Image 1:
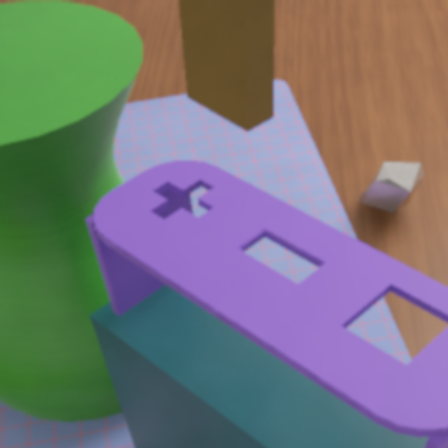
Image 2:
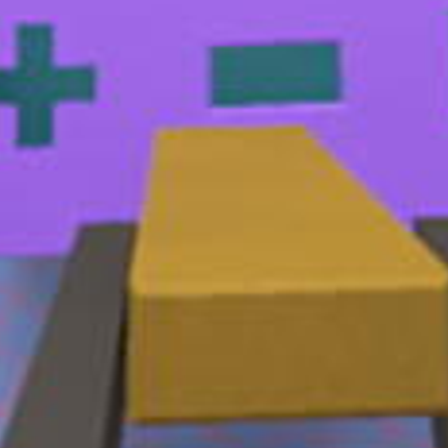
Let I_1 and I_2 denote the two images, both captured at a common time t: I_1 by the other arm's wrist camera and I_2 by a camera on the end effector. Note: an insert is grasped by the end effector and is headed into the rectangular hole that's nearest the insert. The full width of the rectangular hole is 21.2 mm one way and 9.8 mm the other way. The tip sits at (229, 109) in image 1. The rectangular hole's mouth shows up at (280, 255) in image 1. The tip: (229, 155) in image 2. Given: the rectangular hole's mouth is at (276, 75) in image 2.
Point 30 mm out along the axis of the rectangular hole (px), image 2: (280, 93)
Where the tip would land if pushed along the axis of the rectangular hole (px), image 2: (231, 121)
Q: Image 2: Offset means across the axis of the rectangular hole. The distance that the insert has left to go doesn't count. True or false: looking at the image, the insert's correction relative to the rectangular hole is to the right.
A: True
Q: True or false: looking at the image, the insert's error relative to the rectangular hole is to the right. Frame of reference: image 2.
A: False
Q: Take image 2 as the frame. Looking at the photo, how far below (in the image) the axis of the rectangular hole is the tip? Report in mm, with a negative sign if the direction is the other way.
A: 7.0
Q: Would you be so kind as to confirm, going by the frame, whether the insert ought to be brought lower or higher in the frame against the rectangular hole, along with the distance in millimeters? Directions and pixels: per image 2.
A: Higher, 7.0 mm
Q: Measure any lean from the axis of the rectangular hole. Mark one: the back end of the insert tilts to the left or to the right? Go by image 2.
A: right
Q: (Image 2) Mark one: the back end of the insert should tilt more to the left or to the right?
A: left
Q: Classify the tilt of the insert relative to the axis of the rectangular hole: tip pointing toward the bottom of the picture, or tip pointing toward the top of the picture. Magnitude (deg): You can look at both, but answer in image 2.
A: 2 deg down
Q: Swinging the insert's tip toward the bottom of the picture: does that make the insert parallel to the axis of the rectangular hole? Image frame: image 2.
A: No
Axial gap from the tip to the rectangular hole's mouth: 40.1 mm
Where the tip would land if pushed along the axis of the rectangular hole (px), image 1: (243, 256)
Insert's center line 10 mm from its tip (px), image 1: (227, 63)
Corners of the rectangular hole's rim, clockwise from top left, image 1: (239, 247), (264, 229), (323, 262), (298, 282)
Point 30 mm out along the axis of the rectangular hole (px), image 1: (276, 150)
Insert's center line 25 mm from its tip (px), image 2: (237, 179)
